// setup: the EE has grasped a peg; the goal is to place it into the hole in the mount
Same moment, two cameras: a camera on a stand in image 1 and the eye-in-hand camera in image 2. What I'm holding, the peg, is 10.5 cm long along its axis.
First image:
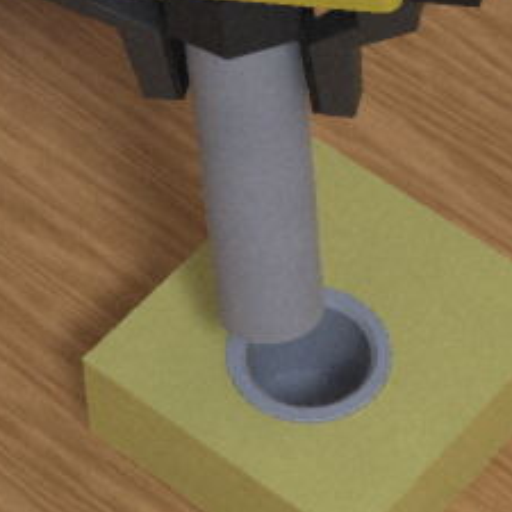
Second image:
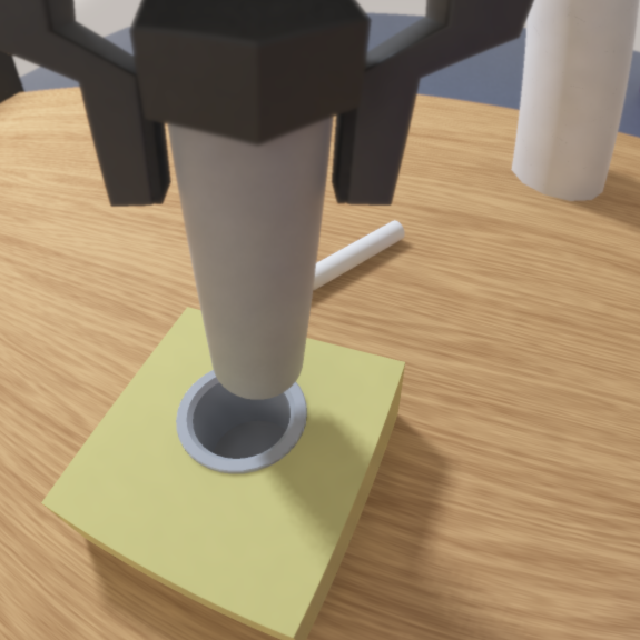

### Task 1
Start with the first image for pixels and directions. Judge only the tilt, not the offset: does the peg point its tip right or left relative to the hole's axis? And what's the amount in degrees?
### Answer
4.7 degrees right
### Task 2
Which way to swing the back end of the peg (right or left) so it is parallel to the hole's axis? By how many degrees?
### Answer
4.7 degrees right
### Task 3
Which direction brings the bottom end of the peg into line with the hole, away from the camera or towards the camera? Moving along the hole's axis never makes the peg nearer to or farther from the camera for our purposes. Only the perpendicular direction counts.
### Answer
away
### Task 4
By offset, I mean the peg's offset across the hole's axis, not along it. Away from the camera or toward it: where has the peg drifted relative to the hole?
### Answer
Toward it
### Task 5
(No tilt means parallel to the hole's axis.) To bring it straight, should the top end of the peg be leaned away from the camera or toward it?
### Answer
Lean it 12.7 degrees toward the camera.
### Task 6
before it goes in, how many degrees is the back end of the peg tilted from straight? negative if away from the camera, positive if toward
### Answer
-12.7°
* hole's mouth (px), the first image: (308, 351)
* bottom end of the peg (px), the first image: (271, 308)
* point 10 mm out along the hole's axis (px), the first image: (309, 329)
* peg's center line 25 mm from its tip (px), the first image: (263, 232)
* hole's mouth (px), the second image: (240, 412)
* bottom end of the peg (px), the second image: (257, 357)
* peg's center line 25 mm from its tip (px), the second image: (256, 311)
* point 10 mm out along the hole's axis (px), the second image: (234, 395)
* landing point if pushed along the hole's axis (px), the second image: (267, 399)
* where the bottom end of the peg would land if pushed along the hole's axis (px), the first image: (271, 358)
